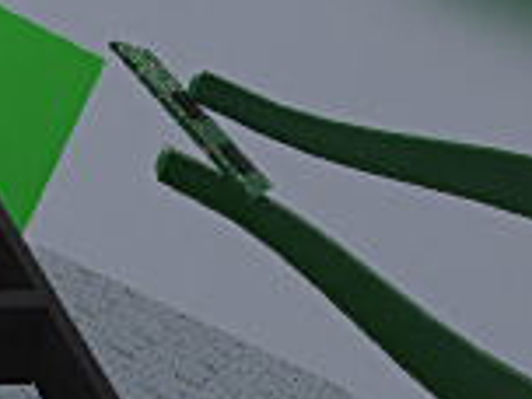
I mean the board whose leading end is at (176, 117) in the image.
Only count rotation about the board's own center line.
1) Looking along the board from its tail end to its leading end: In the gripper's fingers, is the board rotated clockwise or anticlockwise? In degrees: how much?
anticlockwise, 24.2 degrees
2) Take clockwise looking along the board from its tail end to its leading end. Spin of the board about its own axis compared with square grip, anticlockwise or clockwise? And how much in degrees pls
anticlockwise, 24.2 degrees
